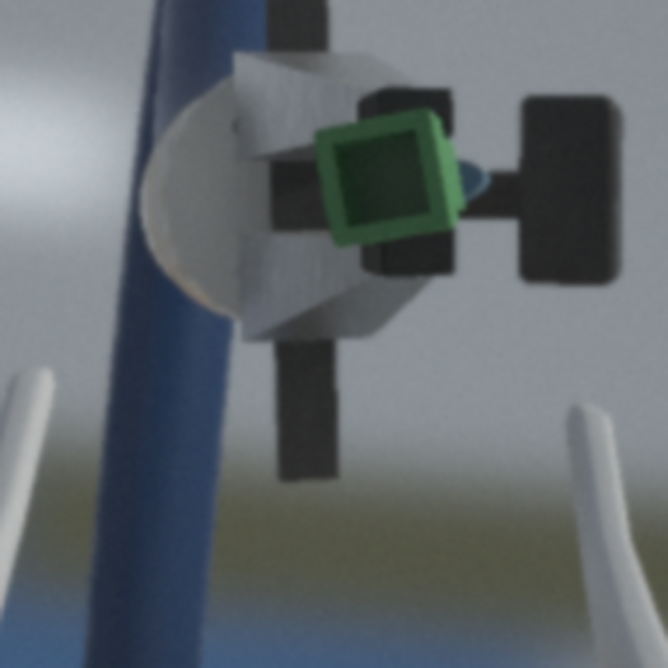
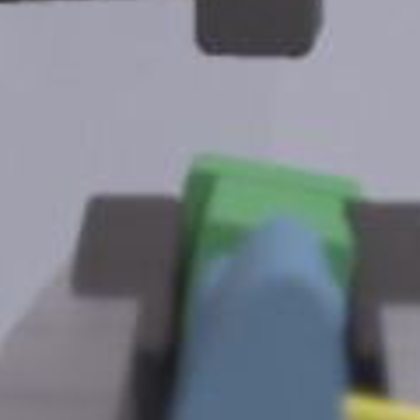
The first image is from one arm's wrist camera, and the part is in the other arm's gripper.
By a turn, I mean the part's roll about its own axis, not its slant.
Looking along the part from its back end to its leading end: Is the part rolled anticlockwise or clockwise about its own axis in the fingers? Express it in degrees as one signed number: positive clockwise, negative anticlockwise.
9

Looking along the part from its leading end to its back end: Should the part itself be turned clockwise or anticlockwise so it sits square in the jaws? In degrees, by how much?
Clockwise, 9 deg

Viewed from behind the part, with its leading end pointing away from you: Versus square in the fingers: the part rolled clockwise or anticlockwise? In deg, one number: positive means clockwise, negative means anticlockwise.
9

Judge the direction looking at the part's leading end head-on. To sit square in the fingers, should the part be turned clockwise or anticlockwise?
Clockwise
